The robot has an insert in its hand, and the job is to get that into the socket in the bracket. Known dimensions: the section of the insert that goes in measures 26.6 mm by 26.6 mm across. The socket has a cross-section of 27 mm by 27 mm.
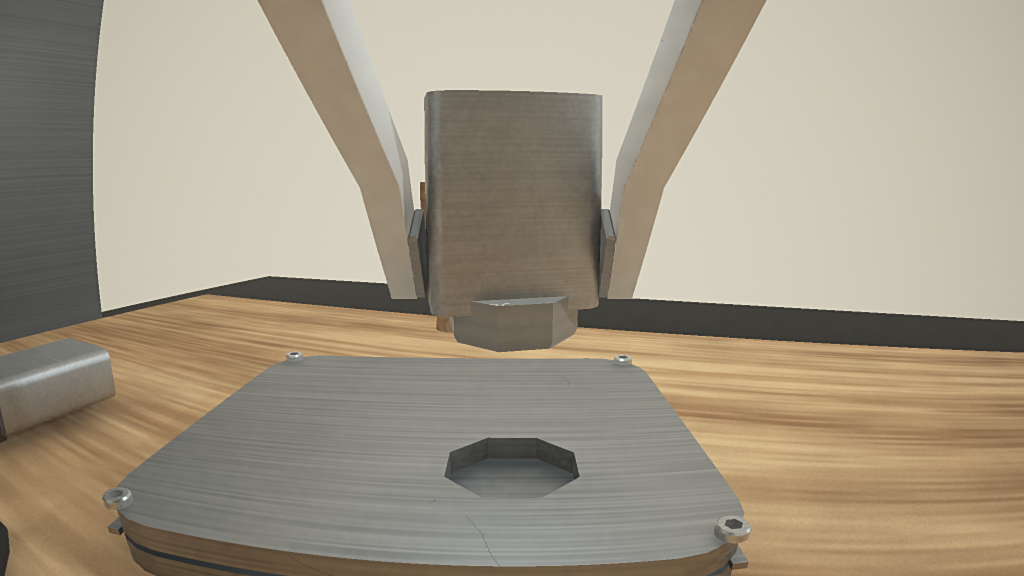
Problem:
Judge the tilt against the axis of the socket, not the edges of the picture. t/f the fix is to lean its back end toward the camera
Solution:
false
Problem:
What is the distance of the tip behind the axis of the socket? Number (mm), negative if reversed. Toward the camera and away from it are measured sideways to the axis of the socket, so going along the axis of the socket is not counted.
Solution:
+15.5
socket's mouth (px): (511,464)
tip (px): (511,331)
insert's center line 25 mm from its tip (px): (511,218)
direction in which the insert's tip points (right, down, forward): [0.00, 0.97, 0.24]
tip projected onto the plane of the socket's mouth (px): (511,434)
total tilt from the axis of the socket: 4°
